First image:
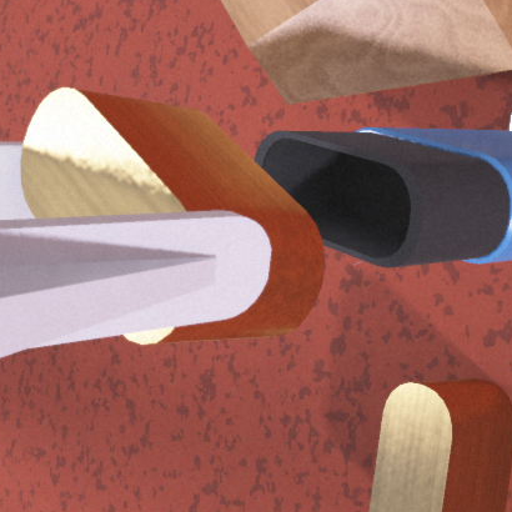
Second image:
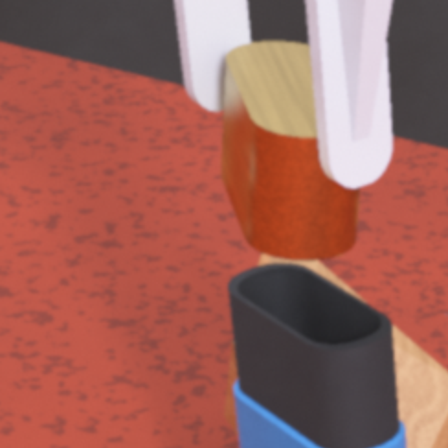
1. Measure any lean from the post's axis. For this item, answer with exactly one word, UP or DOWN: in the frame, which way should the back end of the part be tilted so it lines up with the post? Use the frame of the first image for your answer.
DOWN
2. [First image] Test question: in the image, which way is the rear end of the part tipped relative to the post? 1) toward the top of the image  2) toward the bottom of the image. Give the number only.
1
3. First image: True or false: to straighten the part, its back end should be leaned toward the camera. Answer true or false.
false
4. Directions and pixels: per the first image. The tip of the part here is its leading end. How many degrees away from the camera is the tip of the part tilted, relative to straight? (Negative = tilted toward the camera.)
6°
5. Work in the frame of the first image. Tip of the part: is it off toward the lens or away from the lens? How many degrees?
Away from the lens, 6°
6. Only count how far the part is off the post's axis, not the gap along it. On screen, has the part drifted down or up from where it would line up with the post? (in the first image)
Down
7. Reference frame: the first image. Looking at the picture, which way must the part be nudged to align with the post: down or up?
Up
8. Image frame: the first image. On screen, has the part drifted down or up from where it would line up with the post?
Down
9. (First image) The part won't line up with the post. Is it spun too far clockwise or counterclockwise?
It's spun 21° too far clockwise.
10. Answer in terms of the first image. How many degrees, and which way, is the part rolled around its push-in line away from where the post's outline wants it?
21° clockwise.
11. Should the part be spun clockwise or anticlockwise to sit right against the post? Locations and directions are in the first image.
anticlockwise
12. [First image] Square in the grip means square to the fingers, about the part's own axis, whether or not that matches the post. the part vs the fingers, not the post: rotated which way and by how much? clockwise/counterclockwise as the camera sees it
clockwise, 21°
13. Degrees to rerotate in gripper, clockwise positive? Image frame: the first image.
-21°
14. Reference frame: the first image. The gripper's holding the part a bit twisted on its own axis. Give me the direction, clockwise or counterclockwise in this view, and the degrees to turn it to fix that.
Counterclockwise, 21°
